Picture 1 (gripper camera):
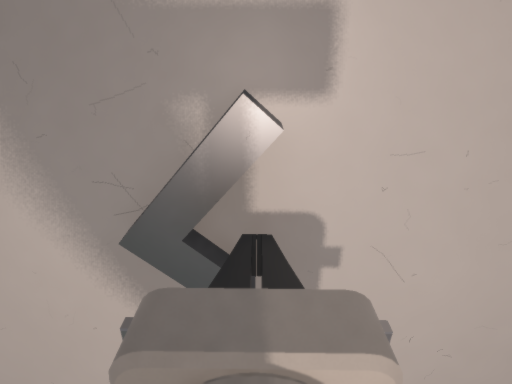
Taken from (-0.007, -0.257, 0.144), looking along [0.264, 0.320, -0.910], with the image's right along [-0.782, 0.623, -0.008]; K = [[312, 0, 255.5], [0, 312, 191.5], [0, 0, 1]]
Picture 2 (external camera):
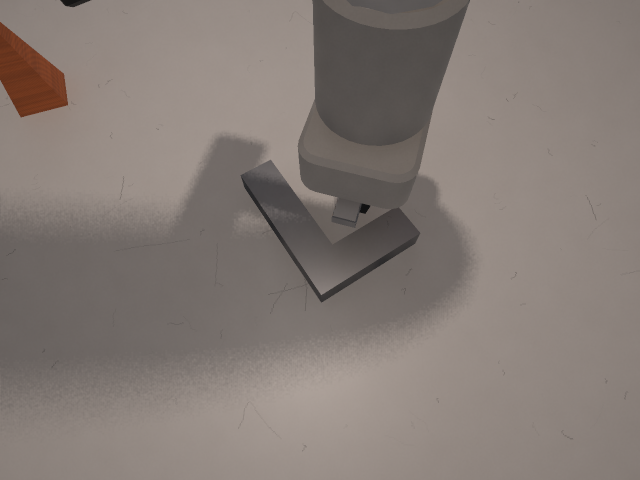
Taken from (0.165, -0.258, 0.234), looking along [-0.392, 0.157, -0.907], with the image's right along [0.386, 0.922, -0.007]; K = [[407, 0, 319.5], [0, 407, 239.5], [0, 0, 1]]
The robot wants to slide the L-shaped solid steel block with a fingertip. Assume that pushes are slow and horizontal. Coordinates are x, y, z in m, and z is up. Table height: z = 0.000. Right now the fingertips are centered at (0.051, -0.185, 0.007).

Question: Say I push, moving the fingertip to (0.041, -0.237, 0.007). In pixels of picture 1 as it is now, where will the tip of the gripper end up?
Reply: (204, 157)

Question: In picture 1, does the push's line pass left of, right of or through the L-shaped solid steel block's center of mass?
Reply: Right of it

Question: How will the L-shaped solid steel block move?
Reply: It slides, and turns counterclockwise by about 25° (seen from above).

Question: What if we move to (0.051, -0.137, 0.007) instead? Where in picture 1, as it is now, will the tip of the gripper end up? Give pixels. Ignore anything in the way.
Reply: (309, 300)
